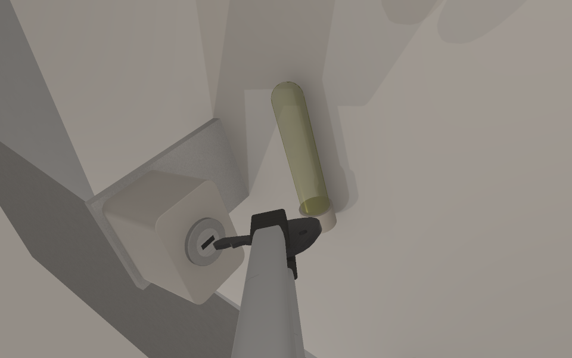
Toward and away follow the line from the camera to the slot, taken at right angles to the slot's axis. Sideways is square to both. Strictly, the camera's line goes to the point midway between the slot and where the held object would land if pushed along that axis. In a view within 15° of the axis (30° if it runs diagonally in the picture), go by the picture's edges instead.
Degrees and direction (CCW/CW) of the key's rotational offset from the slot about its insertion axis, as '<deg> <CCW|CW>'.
9 CW
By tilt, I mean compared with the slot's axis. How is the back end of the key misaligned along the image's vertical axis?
Tilted up
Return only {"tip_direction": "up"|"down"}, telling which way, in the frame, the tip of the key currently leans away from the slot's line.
{"tip_direction": "down"}
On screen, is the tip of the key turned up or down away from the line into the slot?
down
